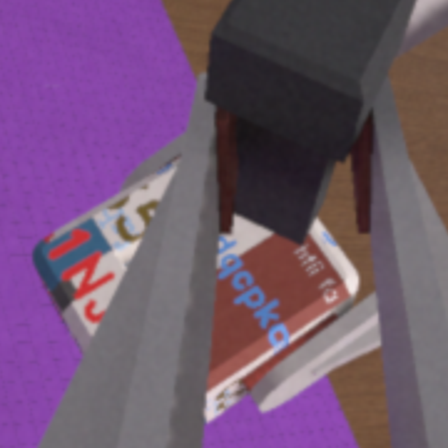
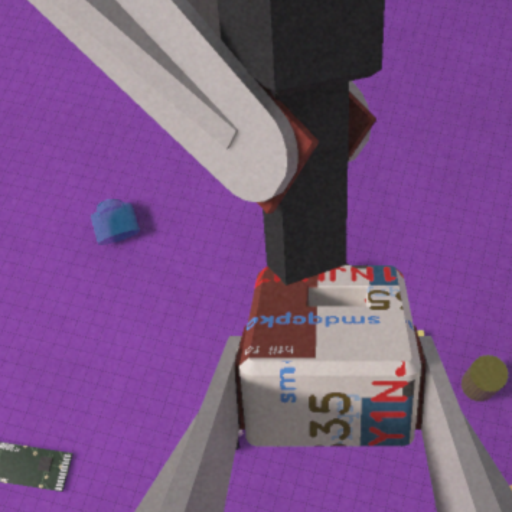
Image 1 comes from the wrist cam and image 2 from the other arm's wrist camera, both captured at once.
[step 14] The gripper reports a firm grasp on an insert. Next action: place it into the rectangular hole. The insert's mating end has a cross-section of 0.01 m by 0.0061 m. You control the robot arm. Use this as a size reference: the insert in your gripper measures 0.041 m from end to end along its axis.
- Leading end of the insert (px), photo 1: x=273, y=206
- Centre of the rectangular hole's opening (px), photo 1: x=160, y=271
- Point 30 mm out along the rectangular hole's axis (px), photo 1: x=142, y=171
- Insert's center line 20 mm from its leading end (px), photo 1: x=293, y=120
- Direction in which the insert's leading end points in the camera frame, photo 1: [-0.12, 0.56, 0.82]
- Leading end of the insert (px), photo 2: x=306, y=265
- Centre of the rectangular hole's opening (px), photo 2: x=338, y=295
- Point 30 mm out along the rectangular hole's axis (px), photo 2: x=339, y=125
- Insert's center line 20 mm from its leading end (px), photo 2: x=302, y=135
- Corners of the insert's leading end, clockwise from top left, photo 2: x=266, y=265, x=325, y=246, x=346, y=265, x=286, y=285
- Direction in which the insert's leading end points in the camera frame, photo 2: [0.00, 0.80, 0.60]
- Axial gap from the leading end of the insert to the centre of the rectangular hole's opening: 13.2 mm
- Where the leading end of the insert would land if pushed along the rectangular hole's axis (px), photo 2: x=308, y=338
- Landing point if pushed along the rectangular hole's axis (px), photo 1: x=271, y=246
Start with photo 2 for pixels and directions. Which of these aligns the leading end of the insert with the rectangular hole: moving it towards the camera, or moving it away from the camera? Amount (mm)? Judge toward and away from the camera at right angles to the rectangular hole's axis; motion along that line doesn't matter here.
13.1 mm away
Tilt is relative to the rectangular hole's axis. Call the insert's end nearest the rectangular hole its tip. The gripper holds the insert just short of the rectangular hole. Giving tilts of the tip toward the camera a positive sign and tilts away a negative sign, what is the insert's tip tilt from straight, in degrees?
-5°
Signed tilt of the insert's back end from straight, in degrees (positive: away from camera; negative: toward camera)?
-5°
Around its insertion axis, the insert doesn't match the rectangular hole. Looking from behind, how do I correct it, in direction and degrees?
Clockwise by 31°
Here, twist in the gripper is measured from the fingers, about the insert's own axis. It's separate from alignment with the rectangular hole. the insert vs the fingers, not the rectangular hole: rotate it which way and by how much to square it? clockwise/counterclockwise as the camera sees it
counterclockwise, 25°
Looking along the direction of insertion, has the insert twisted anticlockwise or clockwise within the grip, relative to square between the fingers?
clockwise
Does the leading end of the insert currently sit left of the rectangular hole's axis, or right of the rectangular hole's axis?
Left
